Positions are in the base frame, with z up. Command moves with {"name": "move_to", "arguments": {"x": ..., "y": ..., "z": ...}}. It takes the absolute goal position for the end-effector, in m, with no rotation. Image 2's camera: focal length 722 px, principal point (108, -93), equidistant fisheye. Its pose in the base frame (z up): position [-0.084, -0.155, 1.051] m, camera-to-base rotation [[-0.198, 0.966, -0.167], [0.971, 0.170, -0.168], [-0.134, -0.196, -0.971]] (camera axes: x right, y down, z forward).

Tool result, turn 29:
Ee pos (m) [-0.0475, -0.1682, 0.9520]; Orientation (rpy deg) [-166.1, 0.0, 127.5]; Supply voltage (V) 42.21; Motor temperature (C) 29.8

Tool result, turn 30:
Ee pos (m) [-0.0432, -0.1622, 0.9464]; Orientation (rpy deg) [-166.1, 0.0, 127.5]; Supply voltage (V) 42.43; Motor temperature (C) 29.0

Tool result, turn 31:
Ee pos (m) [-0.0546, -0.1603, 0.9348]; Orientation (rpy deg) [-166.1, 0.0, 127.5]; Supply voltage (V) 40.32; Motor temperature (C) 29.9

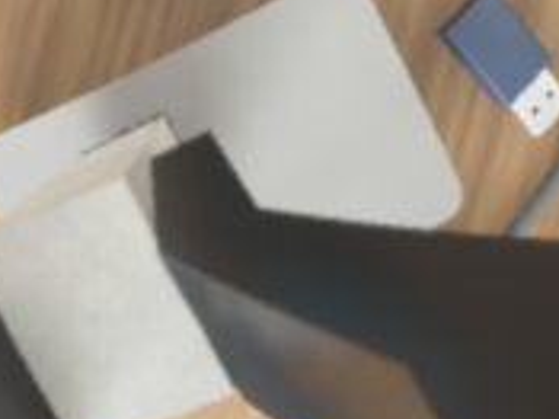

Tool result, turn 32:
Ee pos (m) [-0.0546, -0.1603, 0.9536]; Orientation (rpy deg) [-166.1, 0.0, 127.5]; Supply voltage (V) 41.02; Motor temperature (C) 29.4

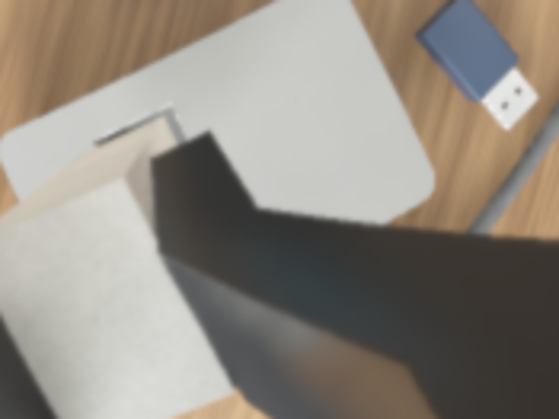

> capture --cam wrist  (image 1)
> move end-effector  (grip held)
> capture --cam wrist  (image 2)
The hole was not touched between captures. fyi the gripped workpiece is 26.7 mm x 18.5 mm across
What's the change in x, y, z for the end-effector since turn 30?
[-0.0114, 0.0019, 0.0072]
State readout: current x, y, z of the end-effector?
[-0.0546, -0.1603, 0.9536]
